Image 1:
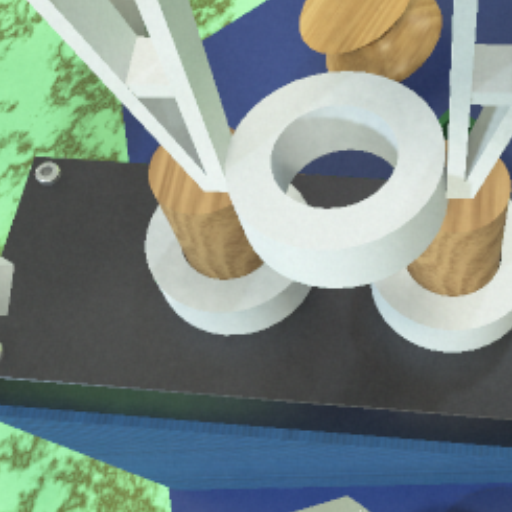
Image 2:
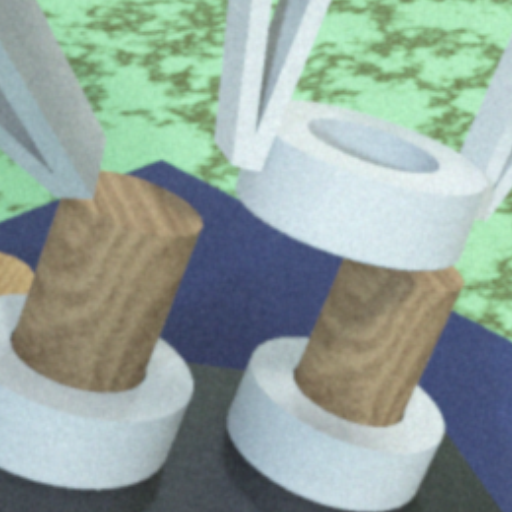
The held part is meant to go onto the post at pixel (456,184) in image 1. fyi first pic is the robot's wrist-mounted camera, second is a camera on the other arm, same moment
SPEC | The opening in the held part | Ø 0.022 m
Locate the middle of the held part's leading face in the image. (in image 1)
(344, 197)
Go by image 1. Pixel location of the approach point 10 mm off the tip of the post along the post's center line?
(457, 156)
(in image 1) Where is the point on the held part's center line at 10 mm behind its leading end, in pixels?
(336, 165)
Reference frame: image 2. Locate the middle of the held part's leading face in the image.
(350, 219)
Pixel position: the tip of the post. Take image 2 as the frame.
(408, 260)
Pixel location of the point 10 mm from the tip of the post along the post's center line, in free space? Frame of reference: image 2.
(430, 211)
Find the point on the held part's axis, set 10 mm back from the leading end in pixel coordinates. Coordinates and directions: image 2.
(368, 162)
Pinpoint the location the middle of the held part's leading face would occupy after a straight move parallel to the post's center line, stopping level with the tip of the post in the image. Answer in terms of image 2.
(329, 268)
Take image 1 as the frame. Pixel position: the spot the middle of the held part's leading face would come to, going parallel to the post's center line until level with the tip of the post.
(348, 222)
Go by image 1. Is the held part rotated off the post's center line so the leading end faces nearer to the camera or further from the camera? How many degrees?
4° nearer
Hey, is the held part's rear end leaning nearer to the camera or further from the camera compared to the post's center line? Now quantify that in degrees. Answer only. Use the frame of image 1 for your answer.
4° further
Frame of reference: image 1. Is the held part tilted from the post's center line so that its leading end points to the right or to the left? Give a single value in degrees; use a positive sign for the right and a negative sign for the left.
3
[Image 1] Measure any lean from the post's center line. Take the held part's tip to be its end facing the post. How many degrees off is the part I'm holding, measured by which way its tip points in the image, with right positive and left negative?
3°
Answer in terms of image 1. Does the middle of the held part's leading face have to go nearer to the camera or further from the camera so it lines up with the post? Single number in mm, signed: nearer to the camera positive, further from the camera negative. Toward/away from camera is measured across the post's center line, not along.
-7
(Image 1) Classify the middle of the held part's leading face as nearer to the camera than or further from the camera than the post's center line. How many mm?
7 mm nearer
